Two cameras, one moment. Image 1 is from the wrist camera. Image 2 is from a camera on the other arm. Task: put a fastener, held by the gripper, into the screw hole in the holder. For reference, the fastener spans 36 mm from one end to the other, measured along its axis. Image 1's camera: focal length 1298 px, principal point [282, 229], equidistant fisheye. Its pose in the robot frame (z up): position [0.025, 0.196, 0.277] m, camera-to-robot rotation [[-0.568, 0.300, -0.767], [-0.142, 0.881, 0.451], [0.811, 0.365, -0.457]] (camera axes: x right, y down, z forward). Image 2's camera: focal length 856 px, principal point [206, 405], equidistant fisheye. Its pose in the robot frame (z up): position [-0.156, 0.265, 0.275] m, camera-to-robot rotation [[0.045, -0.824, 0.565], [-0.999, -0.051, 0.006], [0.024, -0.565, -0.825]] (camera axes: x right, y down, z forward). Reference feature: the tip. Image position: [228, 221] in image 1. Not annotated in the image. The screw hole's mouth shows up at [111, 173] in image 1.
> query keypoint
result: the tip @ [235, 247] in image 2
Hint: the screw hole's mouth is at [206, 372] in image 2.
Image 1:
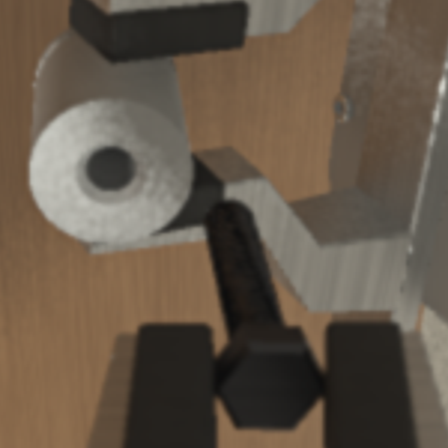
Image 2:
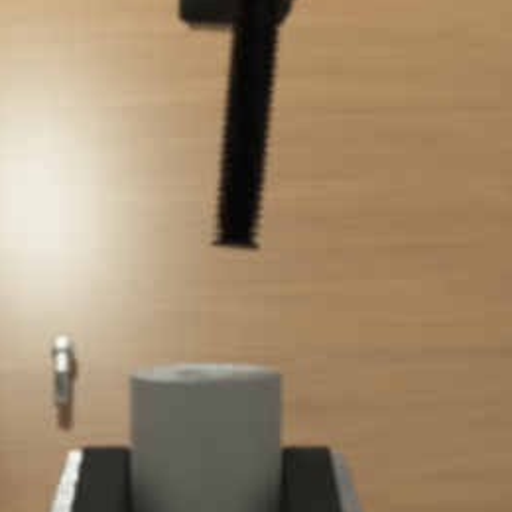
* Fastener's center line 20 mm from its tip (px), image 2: [250, 82]
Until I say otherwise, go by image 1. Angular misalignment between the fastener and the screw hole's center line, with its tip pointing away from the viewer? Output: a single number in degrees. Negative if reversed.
5
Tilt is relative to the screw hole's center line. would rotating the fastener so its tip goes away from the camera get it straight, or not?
no
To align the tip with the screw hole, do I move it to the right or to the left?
Left
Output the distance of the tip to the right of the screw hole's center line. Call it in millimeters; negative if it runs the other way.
13.2
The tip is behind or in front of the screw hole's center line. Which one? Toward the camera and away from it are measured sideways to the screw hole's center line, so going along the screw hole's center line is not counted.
In front
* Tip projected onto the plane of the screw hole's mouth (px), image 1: [214, 154]
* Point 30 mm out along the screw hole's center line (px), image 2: [206, 148]
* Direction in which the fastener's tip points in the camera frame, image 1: [-0.14, -0.43, 0.89]
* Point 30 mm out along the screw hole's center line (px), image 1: [119, 309]
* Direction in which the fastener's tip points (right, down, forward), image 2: [-0.09, 0.98, 0.15]
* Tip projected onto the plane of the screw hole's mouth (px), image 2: [234, 385]
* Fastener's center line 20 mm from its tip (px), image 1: [249, 305]
